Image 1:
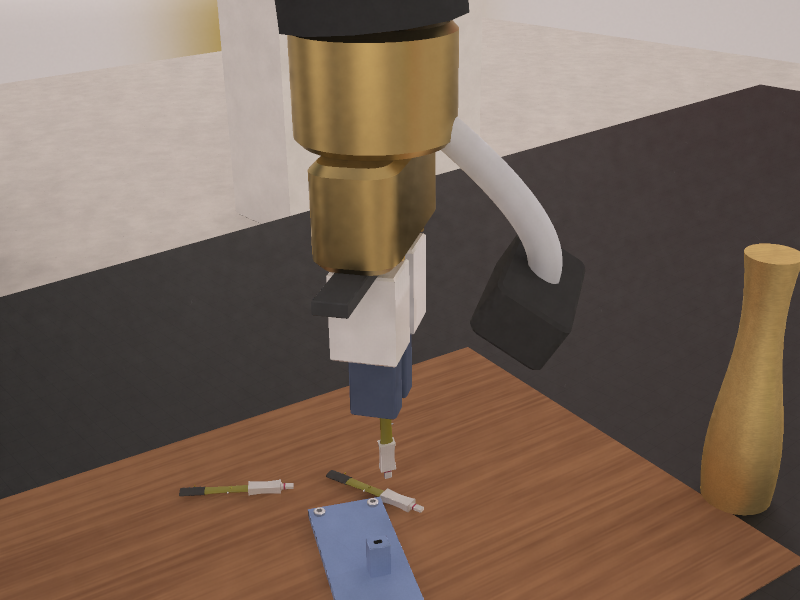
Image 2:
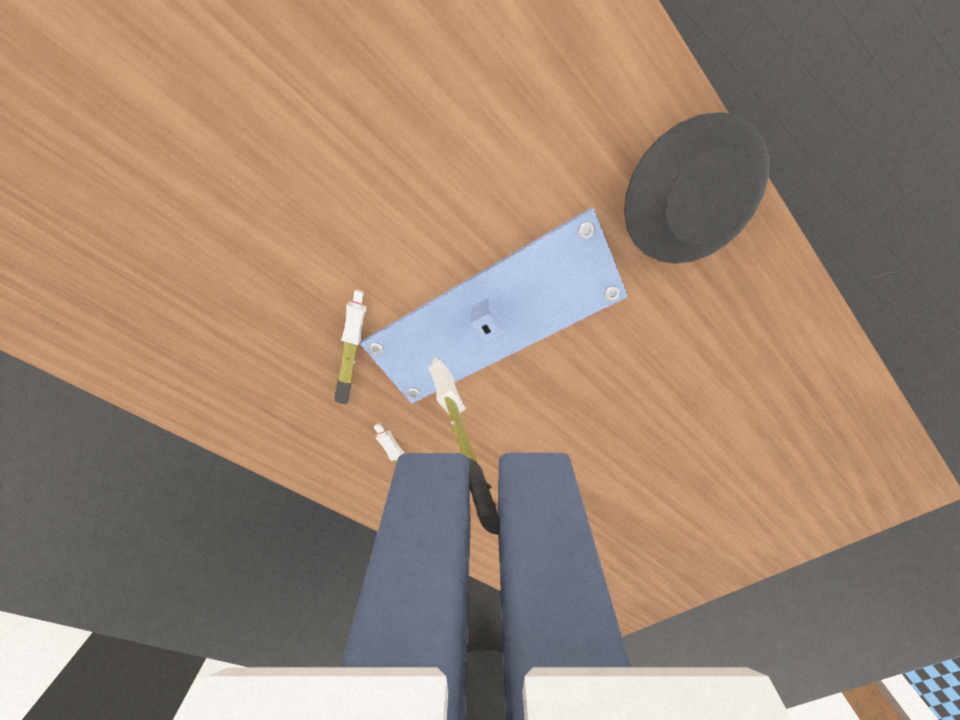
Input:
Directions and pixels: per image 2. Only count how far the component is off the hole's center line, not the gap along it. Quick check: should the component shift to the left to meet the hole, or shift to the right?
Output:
It should shift to the right.

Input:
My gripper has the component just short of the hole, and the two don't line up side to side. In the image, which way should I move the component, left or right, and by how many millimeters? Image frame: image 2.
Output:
Right, 16.4 mm

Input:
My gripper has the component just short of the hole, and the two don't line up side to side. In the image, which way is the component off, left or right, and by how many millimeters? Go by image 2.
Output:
Left, 16.4 mm

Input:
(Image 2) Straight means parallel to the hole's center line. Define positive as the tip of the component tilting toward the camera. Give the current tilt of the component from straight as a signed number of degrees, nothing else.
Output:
-5

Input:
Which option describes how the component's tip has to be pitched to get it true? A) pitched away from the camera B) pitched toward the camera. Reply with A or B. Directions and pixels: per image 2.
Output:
B

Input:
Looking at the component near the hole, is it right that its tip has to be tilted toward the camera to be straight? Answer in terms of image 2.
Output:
Yes

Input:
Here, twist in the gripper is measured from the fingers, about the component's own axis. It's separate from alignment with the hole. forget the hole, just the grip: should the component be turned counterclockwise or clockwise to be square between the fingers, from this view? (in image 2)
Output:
clockwise

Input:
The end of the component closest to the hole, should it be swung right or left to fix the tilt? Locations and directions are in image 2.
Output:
It should be swung right.

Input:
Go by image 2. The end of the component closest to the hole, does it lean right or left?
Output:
It leans left.

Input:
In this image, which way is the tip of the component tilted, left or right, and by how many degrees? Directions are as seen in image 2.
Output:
Left, 14 degrees
